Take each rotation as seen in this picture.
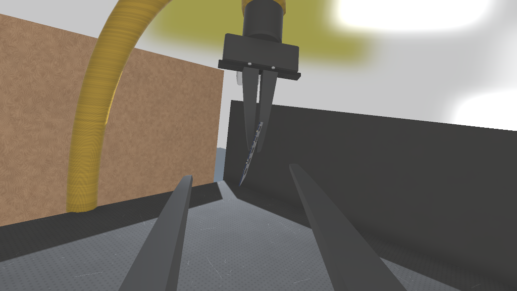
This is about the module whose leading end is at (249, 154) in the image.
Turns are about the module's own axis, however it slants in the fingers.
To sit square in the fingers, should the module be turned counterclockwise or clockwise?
Counterclockwise
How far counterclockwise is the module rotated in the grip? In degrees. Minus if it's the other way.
-11.3
